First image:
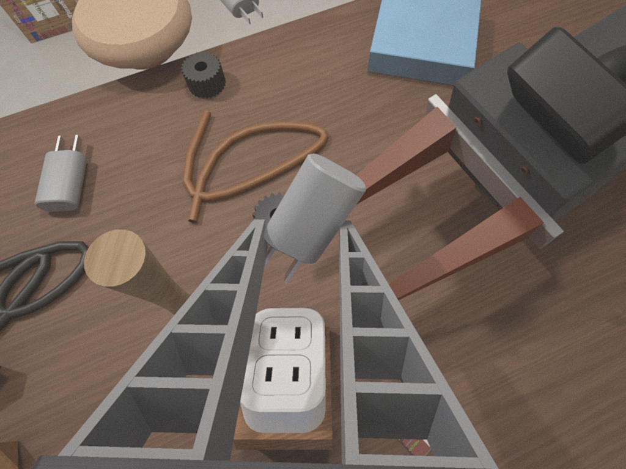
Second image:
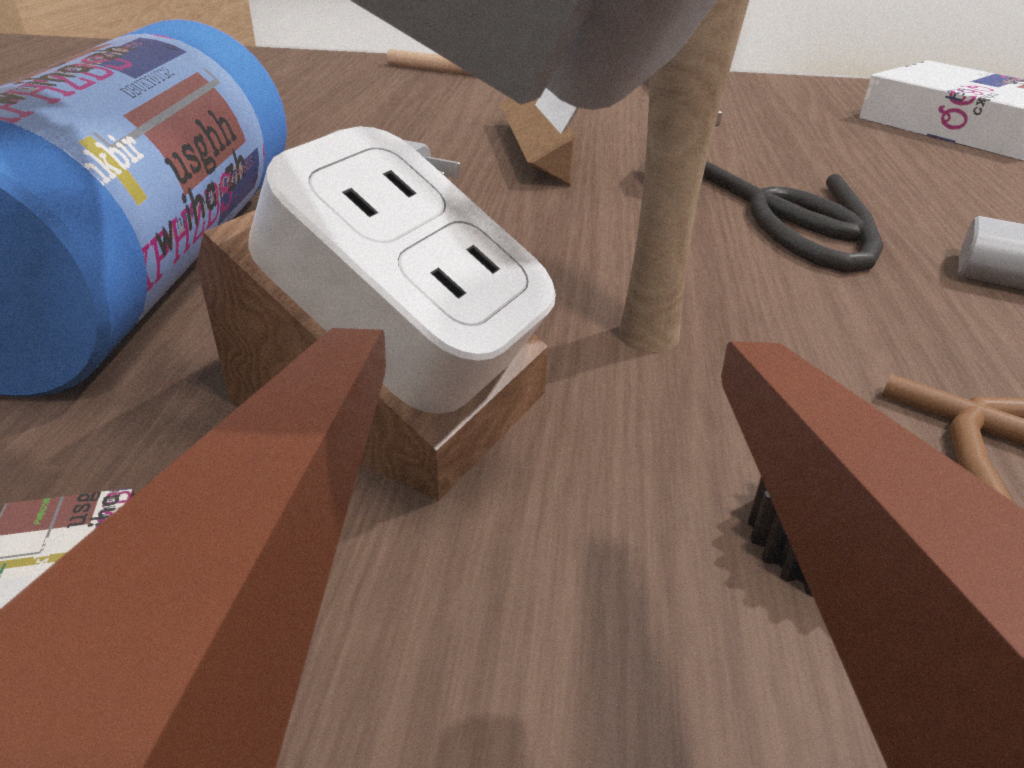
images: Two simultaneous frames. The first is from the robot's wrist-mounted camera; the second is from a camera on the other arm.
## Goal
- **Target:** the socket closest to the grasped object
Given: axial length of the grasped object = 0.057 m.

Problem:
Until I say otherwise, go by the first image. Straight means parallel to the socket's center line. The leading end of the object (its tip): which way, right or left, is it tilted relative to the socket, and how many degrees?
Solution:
Left, 31°
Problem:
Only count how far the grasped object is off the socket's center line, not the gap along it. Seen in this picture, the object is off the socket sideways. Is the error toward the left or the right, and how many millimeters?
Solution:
Toward the left, 3.1 mm
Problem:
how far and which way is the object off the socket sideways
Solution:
3.1 mm left
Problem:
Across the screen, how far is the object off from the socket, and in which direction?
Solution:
3.1 mm to the left
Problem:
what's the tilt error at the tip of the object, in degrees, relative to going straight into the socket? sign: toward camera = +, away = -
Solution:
+3°
